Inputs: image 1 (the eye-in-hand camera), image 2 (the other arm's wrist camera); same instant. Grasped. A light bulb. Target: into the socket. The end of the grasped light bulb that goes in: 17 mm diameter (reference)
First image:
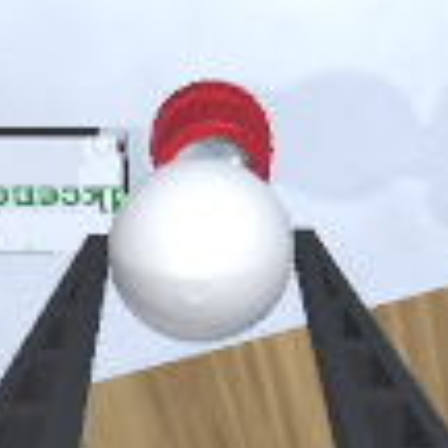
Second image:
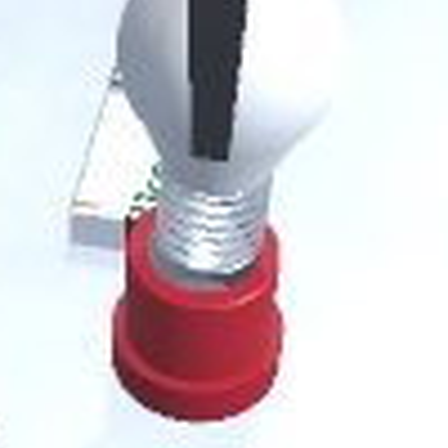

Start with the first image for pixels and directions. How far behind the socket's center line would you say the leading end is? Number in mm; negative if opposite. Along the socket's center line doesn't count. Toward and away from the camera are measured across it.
-0.7
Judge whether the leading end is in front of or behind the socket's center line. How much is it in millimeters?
0.7 mm in front
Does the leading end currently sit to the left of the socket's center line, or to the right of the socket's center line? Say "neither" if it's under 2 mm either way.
neither
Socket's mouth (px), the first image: (211, 176)
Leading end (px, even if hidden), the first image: (208, 176)
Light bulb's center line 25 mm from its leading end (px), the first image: (203, 223)
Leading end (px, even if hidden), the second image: (209, 237)
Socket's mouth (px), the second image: (203, 248)
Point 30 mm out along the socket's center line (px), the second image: (214, 104)
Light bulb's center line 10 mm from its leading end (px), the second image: (214, 189)
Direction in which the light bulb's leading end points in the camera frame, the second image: [-0.12, 0.69, 0.71]
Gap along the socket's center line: 2.0 mm
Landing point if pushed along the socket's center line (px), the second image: (208, 246)
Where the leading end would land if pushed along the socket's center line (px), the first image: (208, 173)
